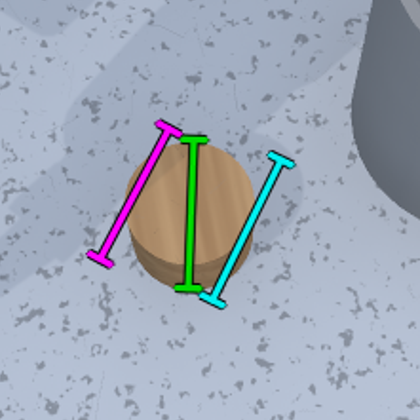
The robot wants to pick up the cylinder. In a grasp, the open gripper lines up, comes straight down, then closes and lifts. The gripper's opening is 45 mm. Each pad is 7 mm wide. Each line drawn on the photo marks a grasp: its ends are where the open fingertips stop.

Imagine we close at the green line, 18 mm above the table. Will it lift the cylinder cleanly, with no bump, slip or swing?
Yes
